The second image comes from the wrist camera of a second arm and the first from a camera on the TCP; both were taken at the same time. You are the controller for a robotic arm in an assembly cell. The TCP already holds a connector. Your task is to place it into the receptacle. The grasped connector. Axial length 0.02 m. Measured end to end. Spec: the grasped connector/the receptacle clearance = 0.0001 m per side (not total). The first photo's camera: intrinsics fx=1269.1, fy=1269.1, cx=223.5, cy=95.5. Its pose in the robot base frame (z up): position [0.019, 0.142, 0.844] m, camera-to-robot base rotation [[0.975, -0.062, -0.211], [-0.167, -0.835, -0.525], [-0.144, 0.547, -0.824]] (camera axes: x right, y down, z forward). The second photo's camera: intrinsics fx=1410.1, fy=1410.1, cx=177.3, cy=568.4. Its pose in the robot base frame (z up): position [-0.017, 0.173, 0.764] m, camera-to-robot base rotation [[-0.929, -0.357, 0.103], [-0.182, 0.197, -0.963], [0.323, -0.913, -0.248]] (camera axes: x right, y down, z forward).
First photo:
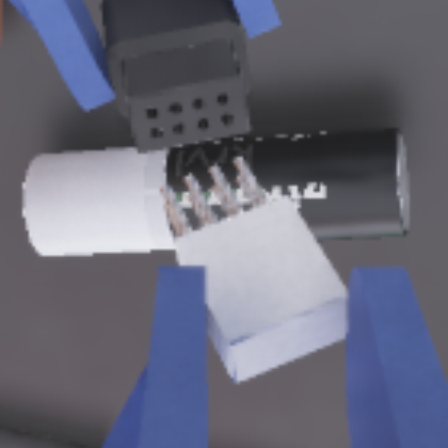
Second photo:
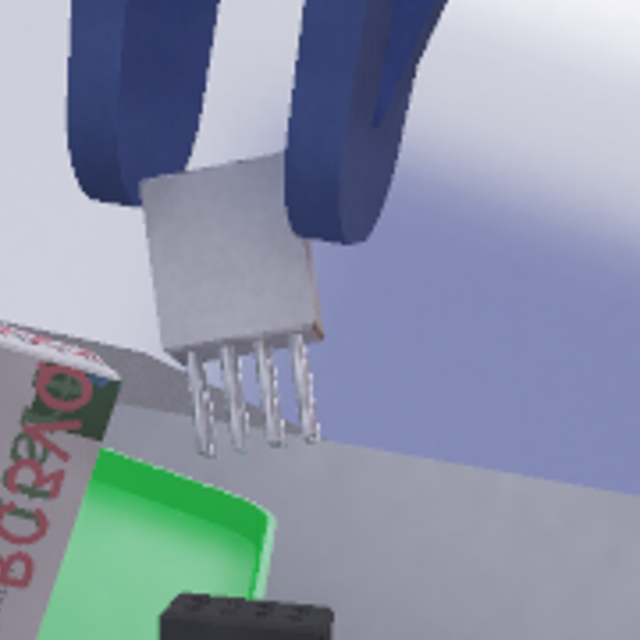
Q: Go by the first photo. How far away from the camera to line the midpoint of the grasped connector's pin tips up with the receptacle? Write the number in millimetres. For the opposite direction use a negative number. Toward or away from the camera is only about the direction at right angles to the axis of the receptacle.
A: -0.1
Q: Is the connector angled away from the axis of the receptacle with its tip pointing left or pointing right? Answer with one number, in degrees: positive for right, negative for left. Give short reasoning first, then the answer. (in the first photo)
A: Tip at (203, 182)
20 mm back along its center line: (290, 339)
If it were straight, that would be at (230, 318)
The difference has a component of 55.9 px right
At about 11.93 px/mm, that's 55.9 / 11.93 = 4.7 mm
Its tail end leans asin(4.7 / 20) = 14° that way, so its tip points left
Answer: -14
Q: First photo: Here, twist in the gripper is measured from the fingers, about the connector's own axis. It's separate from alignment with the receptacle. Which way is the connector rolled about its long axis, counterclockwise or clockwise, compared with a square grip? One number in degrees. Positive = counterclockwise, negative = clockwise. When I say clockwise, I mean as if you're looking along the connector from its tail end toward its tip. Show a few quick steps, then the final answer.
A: Across its tip, its midline runs from (162, 198) to (243, 167)
Square in the fingers, that would run from (162, 194) to (243, 171)
So it's rolled about 7° counterclockwise
Answer: 7
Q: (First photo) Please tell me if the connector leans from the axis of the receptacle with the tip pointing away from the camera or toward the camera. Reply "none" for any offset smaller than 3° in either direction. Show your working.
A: Tip at (203, 182)
20 mm back along its center line: (290, 339)
If it were straight, that would be at (230, 318)
The difference has a component of 41.2 px away from the camera
At about 9.07 px/mm, that's 41.2 / 9.07 = 4.5 mm
Its tail end leans asin(4.5 / 20) = 13° that way, so its tip points toward the camera
Answer: toward
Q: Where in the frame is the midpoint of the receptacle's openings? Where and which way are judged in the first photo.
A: (189, 116)
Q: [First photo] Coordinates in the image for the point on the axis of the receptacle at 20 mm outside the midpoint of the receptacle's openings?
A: (212, 230)
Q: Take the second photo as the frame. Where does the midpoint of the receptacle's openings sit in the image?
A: (248, 608)
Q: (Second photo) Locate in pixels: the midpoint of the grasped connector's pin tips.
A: (259, 447)
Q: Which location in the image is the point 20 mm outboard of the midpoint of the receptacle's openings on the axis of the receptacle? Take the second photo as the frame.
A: (266, 338)
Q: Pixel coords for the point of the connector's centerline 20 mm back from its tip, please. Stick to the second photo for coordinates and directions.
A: (221, 179)
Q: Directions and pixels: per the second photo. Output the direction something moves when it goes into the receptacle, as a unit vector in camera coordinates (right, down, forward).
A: [-0.05, 0.97, 0.22]
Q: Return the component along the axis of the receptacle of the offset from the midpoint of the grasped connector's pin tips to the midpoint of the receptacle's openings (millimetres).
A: 12.1 mm
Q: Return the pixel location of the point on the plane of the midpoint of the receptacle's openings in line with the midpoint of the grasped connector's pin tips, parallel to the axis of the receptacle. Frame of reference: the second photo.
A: (248, 608)
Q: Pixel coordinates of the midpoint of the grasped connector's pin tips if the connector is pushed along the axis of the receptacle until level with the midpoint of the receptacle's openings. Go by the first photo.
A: (189, 117)
